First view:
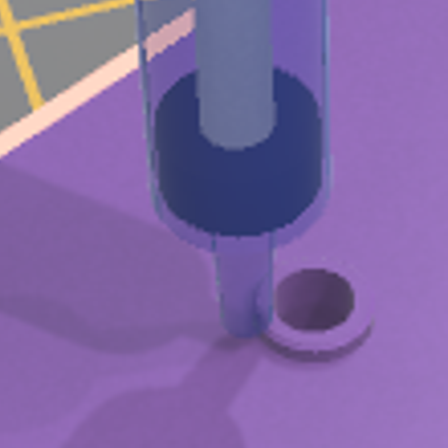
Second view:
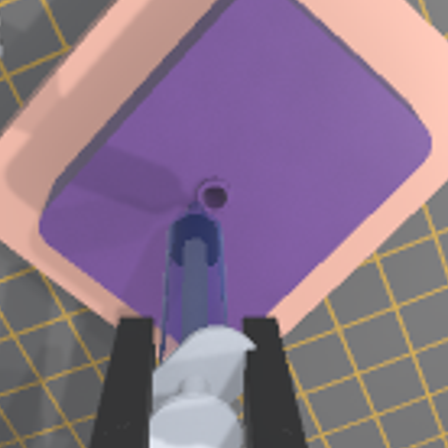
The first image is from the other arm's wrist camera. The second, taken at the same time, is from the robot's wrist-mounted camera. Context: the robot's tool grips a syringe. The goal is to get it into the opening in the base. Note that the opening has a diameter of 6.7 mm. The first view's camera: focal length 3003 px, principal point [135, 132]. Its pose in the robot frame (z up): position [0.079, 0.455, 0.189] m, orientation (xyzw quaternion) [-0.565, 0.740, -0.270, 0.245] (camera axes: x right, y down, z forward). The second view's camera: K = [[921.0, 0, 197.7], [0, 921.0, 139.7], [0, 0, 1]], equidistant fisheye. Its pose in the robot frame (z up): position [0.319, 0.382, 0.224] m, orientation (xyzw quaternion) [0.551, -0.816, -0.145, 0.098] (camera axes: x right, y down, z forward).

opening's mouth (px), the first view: [313, 300]
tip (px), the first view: [246, 317]
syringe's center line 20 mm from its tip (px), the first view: [238, 149]
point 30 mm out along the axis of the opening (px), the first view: [307, 39]
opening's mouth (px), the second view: [214, 197]
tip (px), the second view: [195, 208]
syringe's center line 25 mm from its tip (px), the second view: [195, 251]
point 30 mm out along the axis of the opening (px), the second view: [216, 249]
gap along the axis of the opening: 0.7 mm
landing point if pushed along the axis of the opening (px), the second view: [195, 207]
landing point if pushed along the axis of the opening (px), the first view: [247, 323]
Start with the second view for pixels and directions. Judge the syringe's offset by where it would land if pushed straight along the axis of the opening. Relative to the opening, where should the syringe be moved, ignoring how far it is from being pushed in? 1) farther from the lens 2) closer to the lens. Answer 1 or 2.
2
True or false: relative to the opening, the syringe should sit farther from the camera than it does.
False
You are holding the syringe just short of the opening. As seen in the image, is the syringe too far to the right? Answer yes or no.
No
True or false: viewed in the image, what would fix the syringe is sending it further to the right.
True
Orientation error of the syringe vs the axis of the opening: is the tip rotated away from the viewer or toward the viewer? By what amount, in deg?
0 degrees
